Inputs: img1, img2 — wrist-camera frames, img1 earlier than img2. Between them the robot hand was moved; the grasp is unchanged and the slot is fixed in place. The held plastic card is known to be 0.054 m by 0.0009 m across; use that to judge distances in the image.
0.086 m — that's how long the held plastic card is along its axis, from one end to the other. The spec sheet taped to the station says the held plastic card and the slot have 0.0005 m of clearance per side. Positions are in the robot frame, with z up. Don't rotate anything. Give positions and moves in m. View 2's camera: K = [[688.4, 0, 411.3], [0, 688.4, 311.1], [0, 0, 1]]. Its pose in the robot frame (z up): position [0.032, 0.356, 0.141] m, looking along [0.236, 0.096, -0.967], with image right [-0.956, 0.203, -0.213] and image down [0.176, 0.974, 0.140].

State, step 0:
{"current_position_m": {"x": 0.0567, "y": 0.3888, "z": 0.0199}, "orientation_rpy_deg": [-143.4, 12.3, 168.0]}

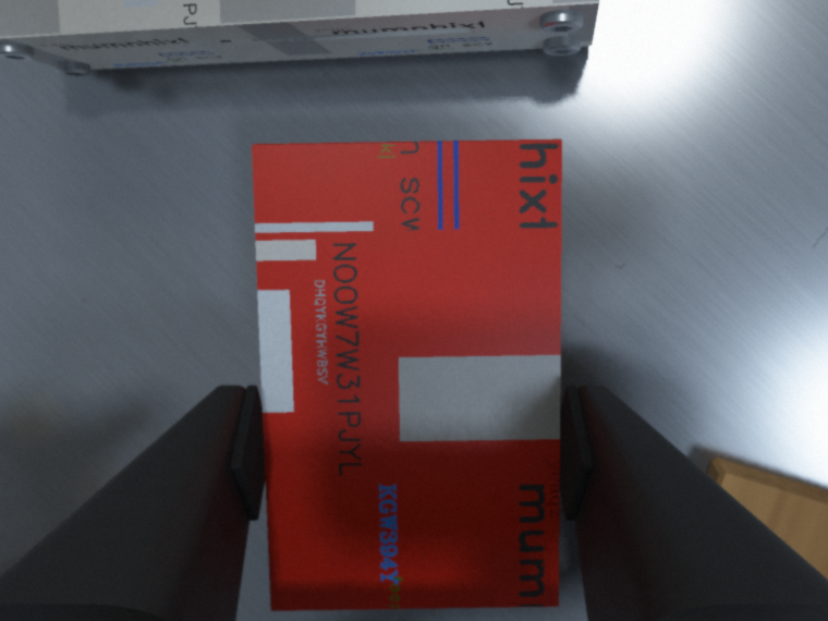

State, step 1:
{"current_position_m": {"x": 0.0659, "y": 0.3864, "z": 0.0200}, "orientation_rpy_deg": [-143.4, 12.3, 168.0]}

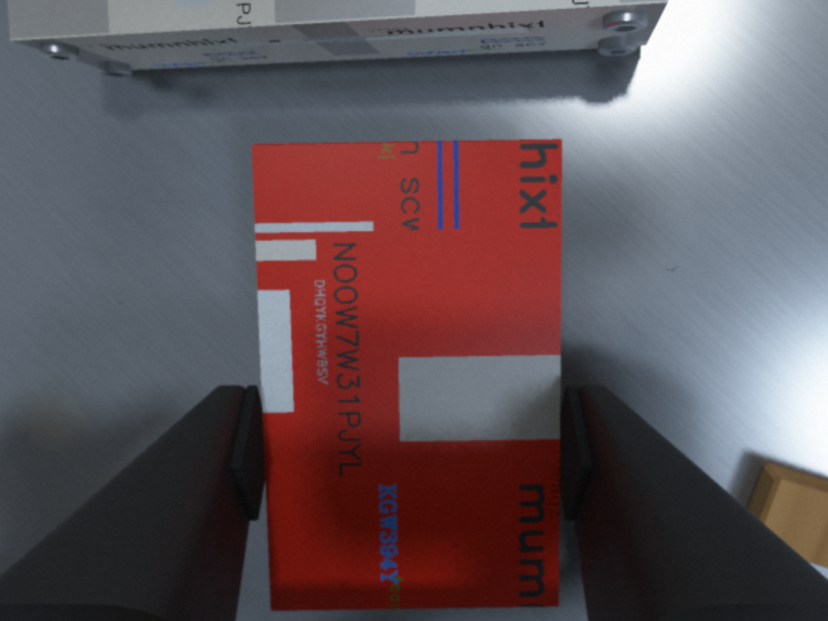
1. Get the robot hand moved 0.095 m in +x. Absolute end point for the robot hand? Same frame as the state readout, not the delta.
{"x": 0.1609, "y": 0.3864, "z": 0.0200}

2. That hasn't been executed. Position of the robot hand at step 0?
{"x": 0.0567, "y": 0.3888, "z": 0.0199}
